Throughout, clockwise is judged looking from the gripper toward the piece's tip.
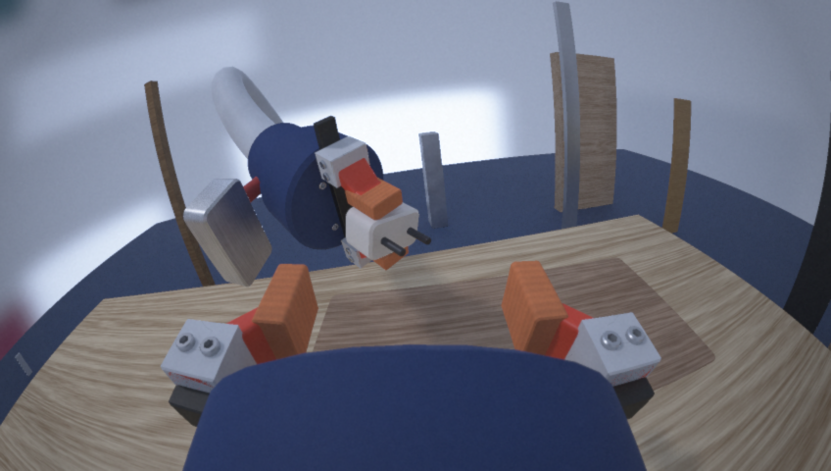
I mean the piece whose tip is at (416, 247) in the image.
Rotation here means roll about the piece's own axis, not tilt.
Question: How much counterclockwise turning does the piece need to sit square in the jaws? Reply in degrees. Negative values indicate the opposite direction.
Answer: -17
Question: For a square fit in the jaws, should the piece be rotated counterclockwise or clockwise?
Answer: Clockwise
